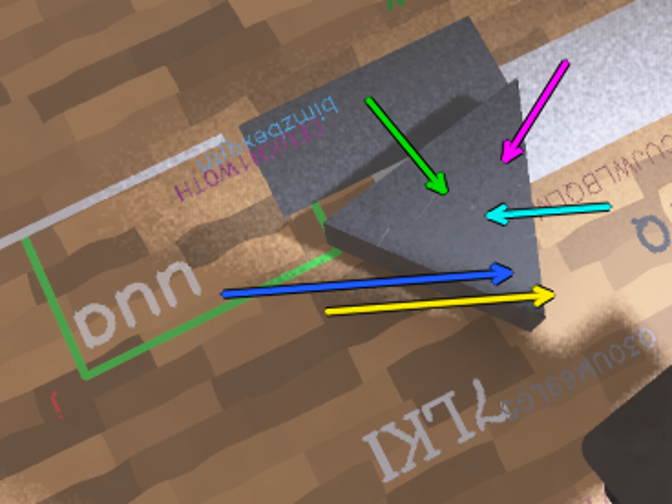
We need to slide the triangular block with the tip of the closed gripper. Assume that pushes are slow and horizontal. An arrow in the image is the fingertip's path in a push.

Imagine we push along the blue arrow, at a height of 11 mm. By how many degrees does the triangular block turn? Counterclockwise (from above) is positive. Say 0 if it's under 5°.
16
